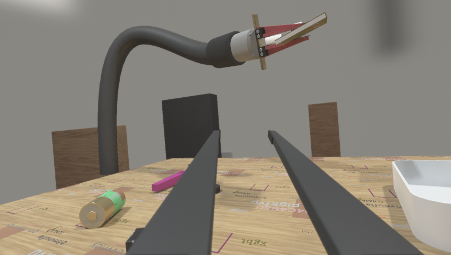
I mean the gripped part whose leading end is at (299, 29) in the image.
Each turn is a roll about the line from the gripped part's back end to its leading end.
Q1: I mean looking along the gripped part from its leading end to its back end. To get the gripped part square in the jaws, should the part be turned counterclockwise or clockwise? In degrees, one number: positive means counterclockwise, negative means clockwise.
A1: -15.4

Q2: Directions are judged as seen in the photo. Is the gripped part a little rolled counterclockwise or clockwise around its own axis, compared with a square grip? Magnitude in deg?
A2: counterclockwise, 15.4 degrees

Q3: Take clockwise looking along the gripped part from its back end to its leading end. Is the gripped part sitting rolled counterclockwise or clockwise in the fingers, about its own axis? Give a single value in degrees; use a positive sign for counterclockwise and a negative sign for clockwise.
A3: -15.4
